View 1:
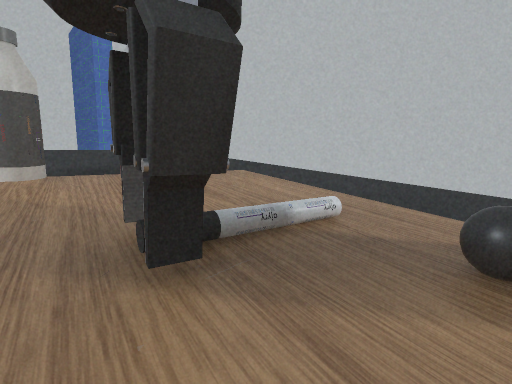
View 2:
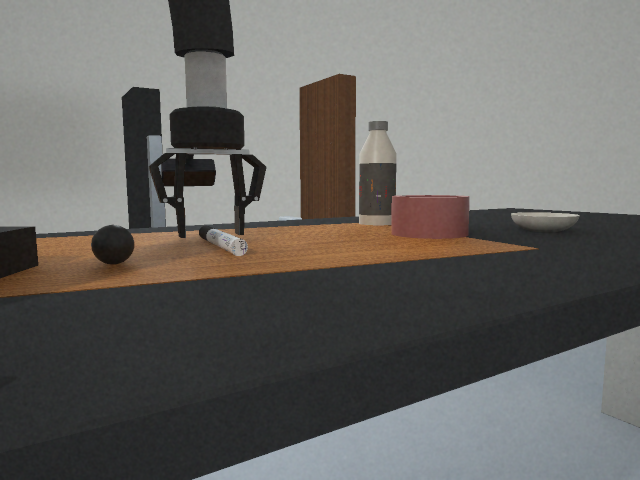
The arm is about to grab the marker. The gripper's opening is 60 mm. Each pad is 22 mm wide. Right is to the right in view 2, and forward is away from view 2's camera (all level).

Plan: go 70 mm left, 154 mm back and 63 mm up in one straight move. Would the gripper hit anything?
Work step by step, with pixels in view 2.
Path of the gripper's tip: (211, 235) to (79, 181)
Height above the table: 5 mm to 68 mm
Nothing is in the way.
Answer: No.
